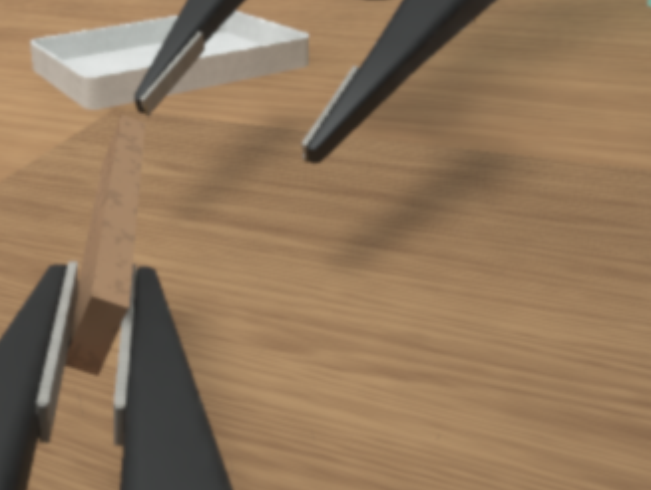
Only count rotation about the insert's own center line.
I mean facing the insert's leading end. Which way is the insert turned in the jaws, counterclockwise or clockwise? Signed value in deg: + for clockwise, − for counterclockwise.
-20
